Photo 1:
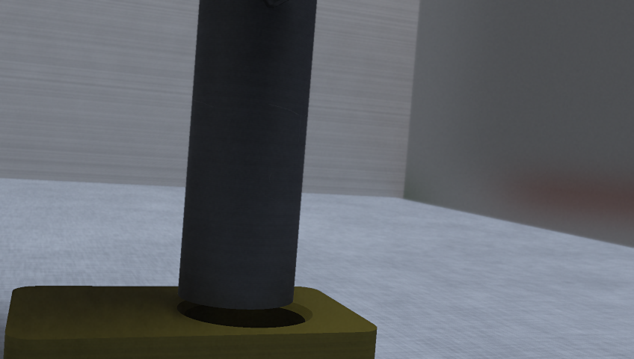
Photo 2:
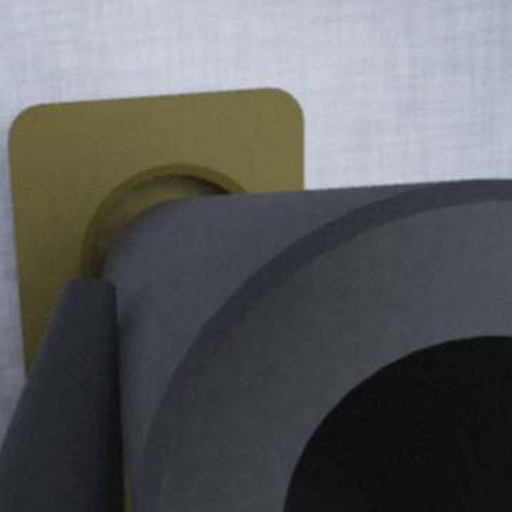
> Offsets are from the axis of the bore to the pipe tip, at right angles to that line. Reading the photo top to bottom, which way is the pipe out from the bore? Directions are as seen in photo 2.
Toward the bottom

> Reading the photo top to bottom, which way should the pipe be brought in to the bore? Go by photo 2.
Toward the top

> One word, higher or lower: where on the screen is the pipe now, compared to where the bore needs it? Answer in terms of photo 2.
lower

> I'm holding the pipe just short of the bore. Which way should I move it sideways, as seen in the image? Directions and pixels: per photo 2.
Left.

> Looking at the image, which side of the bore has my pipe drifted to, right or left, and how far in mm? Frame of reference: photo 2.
Right, 1.3 mm

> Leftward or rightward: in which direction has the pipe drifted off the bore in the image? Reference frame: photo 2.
Rightward
